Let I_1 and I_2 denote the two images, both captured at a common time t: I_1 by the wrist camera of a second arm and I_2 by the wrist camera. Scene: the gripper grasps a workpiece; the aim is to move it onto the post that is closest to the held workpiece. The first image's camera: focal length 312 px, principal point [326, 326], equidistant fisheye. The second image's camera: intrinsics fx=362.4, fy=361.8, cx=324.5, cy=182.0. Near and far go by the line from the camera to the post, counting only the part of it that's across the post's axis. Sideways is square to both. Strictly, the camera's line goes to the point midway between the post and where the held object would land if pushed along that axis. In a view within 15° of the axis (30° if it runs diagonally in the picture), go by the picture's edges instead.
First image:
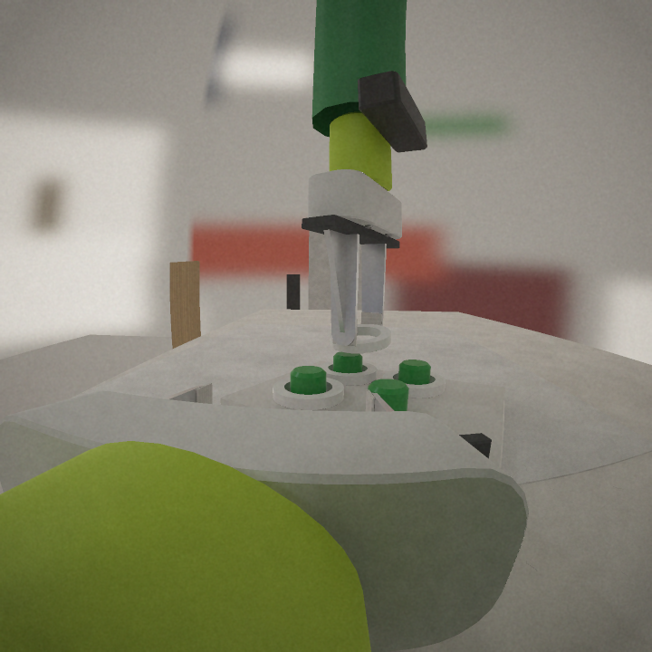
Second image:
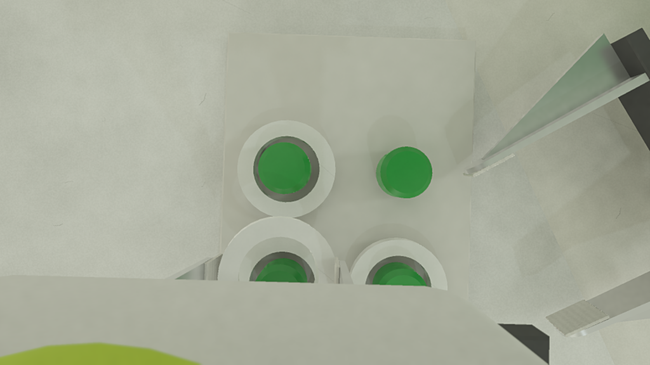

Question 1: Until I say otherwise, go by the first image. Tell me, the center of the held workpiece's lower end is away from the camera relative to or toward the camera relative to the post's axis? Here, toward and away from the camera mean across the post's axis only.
Toward
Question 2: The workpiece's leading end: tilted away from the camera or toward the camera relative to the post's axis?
Away
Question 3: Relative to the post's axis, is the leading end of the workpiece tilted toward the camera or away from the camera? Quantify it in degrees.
Away, 10°
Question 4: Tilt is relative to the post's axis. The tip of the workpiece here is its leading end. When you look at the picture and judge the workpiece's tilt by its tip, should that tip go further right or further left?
The tip should go further left.
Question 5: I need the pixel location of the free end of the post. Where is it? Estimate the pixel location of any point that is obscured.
[348, 353]
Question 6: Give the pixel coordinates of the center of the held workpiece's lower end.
[360, 342]
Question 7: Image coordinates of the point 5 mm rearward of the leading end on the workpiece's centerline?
[360, 335]
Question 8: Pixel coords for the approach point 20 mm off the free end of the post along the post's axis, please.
[348, 325]
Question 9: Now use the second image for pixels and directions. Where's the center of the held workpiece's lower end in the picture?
[278, 272]
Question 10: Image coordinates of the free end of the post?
[279, 291]
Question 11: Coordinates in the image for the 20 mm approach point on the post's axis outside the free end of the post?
[271, 309]
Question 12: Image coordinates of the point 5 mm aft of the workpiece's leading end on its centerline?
[278, 275]
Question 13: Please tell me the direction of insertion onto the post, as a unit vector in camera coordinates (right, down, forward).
[0.00, 0.01, 1.00]
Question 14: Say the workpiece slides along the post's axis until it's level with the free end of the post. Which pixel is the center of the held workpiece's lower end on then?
[281, 266]
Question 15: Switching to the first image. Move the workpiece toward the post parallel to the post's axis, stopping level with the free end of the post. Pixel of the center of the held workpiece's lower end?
[360, 355]
